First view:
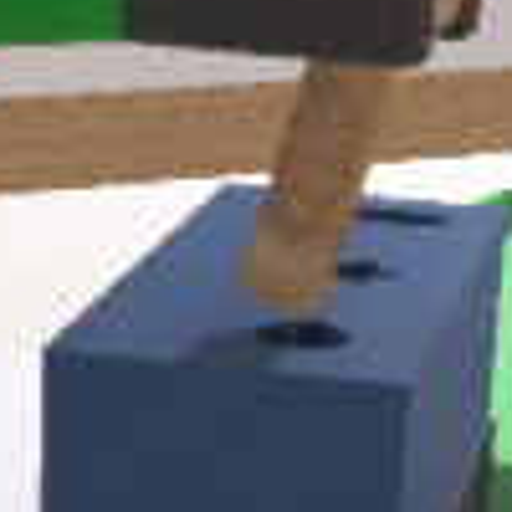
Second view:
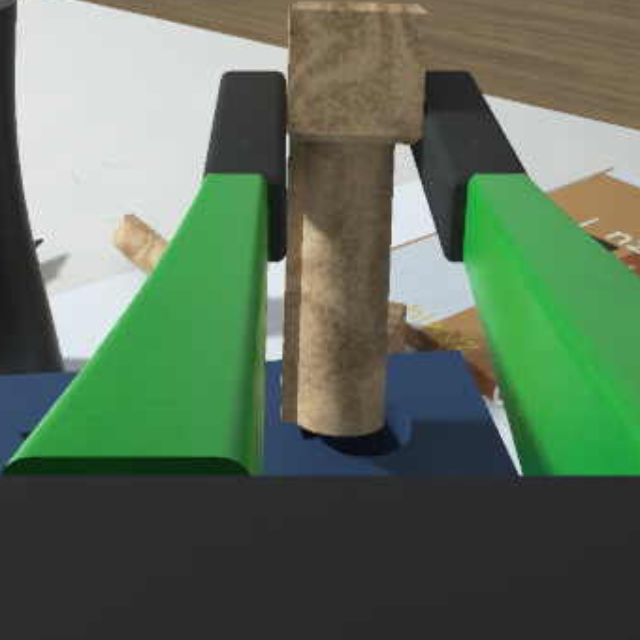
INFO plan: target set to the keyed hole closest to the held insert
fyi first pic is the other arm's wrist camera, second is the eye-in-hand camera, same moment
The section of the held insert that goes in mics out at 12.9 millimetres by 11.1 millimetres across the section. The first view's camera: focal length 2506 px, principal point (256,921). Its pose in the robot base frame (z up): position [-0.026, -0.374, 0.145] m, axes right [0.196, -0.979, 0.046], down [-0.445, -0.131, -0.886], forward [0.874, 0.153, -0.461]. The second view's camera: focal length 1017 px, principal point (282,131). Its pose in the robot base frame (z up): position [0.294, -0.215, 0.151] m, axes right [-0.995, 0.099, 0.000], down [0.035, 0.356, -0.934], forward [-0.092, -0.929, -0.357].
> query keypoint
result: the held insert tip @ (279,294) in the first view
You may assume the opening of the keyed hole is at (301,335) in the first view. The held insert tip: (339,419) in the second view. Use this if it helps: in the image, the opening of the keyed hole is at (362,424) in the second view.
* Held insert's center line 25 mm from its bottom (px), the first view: (345,97)
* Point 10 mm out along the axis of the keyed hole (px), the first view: (305,253)
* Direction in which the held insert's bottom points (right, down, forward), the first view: [-0.30, 0.79, 0.54]
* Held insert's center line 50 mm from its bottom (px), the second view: (353,16)
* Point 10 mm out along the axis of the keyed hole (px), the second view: (365,359)
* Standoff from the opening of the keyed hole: 3.9 mm
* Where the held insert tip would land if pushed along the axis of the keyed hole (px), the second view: (338,444)
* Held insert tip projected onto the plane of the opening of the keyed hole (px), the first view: (277,325)
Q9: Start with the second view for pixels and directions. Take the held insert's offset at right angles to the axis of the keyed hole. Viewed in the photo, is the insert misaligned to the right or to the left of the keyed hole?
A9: Left
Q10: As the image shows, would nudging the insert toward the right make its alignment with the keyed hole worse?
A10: No
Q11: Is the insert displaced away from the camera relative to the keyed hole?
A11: No
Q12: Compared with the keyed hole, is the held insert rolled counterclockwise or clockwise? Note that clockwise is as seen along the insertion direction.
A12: Clockwise
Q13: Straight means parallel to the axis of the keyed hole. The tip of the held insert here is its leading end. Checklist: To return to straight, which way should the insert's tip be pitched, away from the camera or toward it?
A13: The tip should be pitched 16° away from the camera.
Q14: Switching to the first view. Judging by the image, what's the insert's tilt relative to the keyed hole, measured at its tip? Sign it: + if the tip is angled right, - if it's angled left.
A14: -15°
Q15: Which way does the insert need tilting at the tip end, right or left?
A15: Right
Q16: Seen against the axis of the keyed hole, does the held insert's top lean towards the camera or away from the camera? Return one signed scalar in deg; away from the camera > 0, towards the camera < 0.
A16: -6
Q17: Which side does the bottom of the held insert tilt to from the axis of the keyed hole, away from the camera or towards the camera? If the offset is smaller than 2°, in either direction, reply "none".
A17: Away
